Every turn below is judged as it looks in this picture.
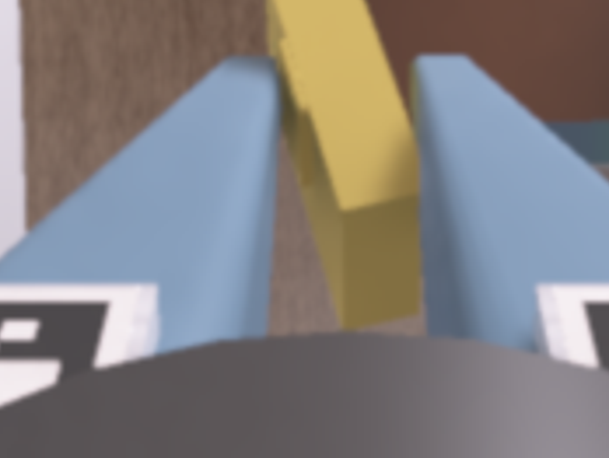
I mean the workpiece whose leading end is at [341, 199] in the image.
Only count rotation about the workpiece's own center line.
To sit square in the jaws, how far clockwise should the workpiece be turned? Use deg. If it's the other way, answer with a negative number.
15.0

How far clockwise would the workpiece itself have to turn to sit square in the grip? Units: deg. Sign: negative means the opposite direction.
15.0
